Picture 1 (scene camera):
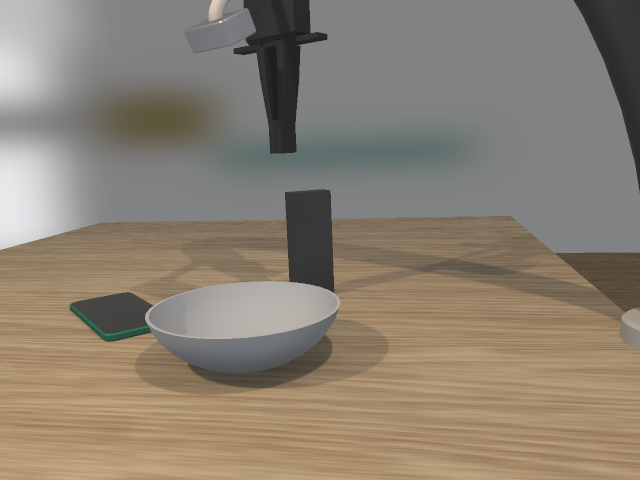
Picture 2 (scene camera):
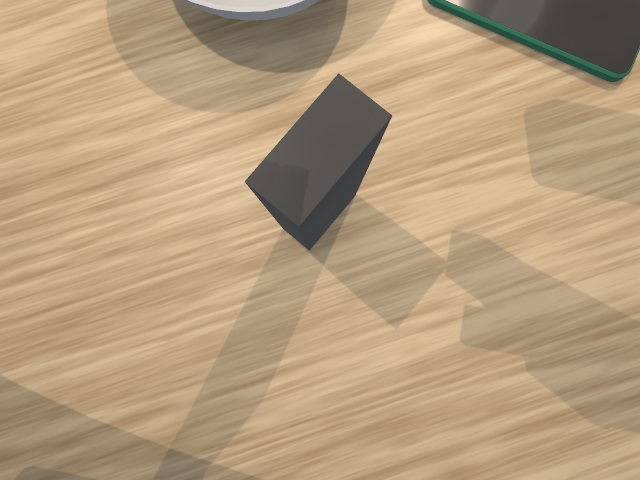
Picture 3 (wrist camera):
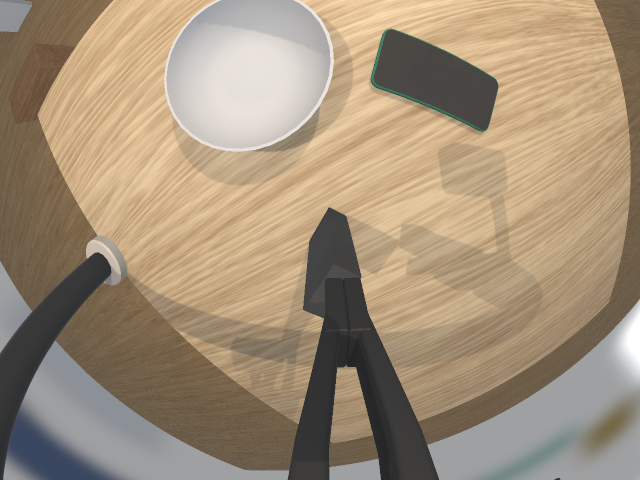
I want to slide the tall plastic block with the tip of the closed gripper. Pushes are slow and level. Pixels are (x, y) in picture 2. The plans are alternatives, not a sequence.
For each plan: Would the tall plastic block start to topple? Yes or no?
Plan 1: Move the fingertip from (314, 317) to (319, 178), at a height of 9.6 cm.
Yes
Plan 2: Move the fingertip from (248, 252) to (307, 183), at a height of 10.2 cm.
Yes
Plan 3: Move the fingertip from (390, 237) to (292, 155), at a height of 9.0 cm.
Yes
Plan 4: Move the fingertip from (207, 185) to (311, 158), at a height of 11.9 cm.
Yes
